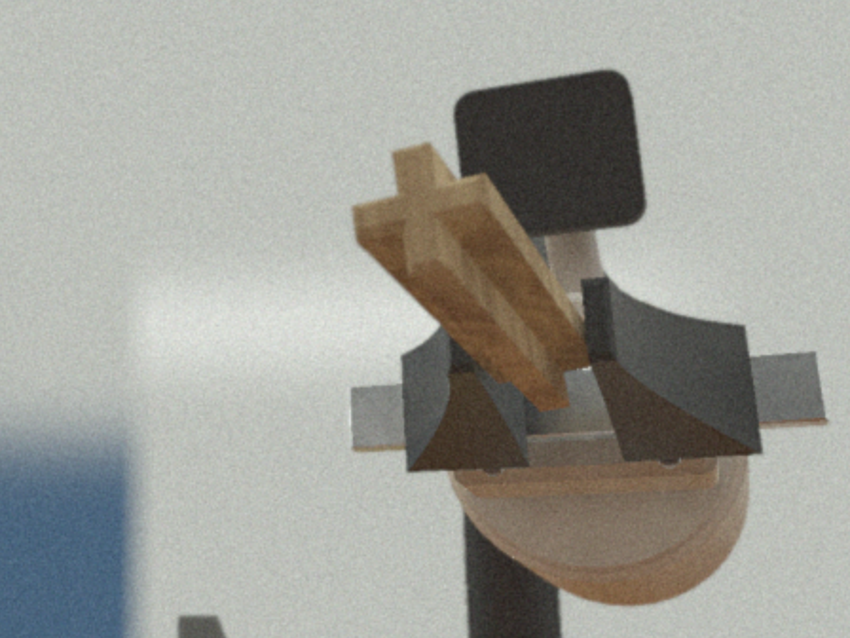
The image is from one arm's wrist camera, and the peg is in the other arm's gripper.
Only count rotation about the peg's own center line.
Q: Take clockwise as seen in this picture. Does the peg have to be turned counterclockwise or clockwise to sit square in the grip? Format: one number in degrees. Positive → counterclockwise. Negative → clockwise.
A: -4.9

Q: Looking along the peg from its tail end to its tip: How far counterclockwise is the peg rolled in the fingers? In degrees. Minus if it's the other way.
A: -4.9

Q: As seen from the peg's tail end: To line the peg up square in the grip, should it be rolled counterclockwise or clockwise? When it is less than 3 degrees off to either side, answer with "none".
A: counterclockwise

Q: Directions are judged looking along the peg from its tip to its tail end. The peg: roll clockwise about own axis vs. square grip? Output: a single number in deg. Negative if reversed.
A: -4.9
